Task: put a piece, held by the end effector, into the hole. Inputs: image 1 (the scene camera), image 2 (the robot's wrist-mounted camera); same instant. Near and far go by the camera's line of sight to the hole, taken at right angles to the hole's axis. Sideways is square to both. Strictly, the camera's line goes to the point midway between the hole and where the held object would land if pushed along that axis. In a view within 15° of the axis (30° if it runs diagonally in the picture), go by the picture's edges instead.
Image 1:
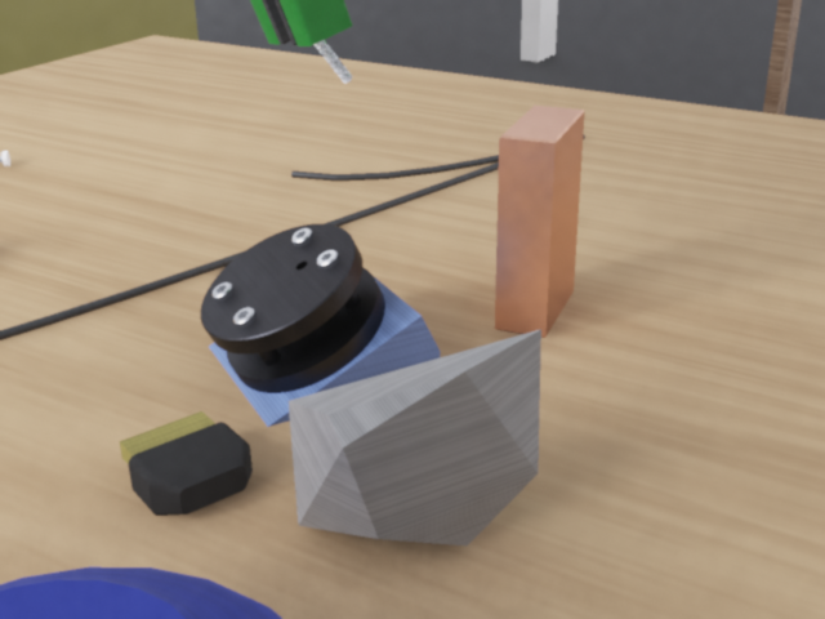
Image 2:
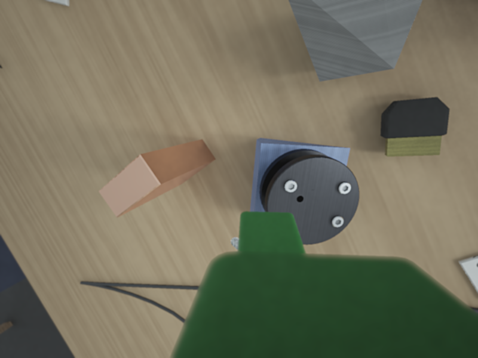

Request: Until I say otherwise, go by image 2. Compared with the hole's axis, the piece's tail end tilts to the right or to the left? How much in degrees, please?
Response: Can't tell exactly from this view: somewhere between 1 degree left and 32 degrees right. A closer look or another angle would help.
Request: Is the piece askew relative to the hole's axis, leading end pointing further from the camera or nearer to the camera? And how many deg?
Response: Unclear from this view: probably between 1 degree further and 35 degrees further. A closer look or another angle would help.
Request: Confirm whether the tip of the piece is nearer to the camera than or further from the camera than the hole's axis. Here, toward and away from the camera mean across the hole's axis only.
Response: Nearer
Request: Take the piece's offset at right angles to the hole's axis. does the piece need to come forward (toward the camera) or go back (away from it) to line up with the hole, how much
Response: back, 19 mm
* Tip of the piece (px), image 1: (347, 79)
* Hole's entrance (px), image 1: (301, 265)
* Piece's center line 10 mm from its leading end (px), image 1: (329, 55)
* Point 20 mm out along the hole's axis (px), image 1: (269, 210)
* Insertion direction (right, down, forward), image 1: [0.38, 0.72, 0.58]
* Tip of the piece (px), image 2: (234, 241)
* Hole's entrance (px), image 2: (300, 199)
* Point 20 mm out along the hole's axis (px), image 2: (315, 216)
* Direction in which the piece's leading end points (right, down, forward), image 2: [-0.35, -0.05, 0.94]
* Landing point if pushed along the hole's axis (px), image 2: (227, 198)
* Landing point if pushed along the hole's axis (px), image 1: (404, 193)
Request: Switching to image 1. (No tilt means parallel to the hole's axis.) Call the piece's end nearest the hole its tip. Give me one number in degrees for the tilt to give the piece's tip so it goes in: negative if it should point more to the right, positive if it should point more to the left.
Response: +10°
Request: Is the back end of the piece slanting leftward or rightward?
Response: It slants leftward.
